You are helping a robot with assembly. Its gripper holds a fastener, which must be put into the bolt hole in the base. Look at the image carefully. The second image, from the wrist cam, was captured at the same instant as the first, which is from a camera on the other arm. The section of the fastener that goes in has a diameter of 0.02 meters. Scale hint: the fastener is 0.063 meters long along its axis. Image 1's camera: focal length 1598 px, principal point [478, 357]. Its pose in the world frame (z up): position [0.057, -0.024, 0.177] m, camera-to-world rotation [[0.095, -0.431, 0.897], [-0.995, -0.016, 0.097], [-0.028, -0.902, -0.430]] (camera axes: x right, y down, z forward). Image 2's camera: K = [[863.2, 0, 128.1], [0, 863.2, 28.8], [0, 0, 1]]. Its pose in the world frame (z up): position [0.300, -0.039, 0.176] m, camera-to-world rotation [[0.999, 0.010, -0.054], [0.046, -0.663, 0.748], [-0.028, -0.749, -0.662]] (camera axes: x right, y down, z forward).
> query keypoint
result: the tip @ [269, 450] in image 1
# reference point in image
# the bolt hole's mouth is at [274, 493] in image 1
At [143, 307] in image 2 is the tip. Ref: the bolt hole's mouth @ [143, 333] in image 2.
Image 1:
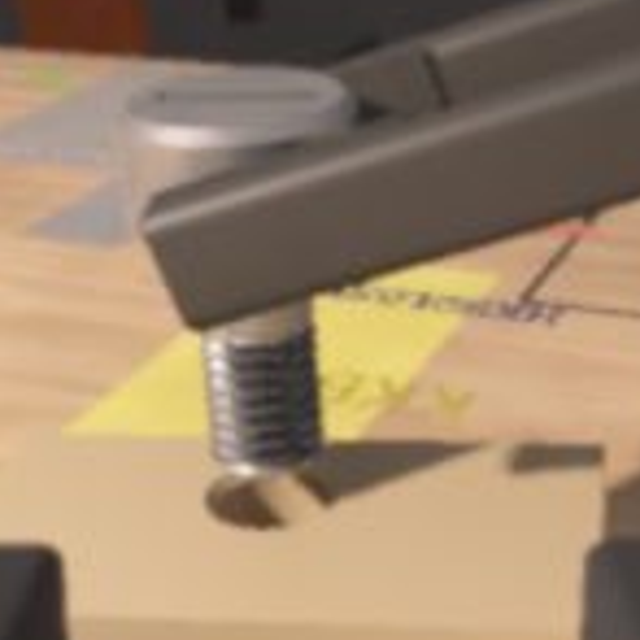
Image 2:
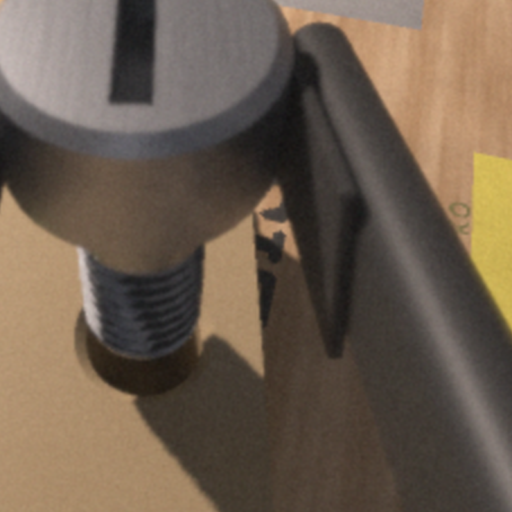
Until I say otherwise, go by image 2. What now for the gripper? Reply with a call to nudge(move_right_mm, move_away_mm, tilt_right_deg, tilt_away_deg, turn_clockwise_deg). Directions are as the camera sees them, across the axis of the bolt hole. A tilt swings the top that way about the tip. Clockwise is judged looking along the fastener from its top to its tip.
nudge(-0.1, -0.2, 0, 0, 0)
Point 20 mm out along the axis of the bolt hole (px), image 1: [264, 391]
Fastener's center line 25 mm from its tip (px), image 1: [257, 318]
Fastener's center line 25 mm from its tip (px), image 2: [140, 217]
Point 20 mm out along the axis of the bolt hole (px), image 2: [141, 269]
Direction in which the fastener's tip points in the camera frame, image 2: [0.03, 0.75, 0.66]
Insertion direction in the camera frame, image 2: [0.03, 0.75, 0.66]
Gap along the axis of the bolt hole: 8 mm
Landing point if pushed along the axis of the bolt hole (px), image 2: [144, 333]
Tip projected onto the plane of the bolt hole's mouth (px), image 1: [273, 493]
